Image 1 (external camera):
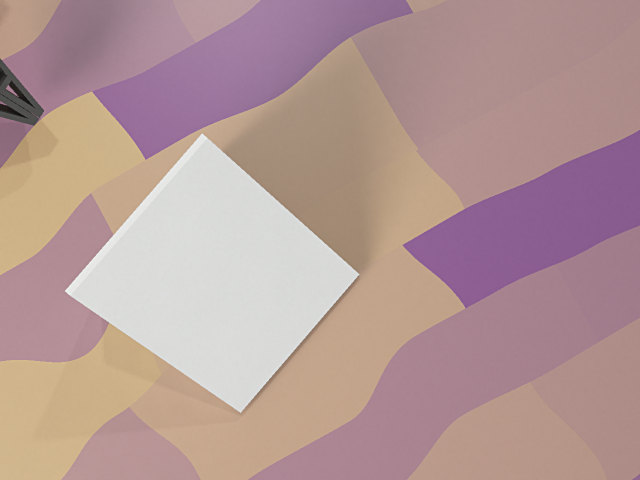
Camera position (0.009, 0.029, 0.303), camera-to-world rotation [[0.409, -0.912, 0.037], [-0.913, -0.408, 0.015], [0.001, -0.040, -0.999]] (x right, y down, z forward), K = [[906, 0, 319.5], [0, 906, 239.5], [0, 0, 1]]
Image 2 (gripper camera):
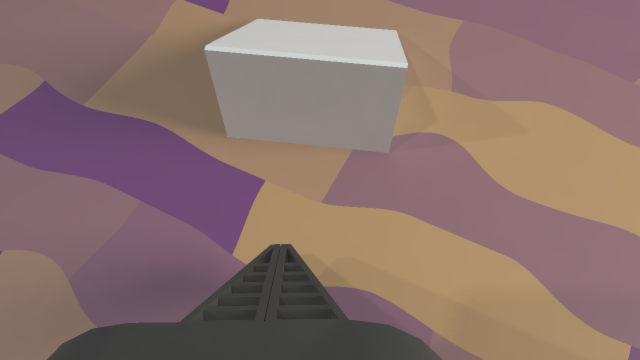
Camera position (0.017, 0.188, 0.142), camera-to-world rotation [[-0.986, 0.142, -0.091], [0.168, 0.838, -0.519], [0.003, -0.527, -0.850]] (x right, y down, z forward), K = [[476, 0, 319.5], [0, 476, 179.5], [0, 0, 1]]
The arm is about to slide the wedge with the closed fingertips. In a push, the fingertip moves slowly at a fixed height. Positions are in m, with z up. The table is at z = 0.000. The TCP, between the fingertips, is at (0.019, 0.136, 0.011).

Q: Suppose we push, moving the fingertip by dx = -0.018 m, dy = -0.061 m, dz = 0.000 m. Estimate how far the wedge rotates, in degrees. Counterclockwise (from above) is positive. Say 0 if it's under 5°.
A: 0

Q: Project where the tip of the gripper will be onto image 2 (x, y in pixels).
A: (310, 101)

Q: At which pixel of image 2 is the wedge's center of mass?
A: (314, 72)

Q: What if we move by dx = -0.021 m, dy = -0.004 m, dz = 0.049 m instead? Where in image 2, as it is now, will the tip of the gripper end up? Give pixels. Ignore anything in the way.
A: (363, 150)

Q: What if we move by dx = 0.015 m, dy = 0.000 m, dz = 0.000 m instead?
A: (230, 276)

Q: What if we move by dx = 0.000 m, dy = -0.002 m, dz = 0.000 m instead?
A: (280, 260)

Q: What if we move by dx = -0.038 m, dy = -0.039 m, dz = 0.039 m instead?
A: (393, 58)
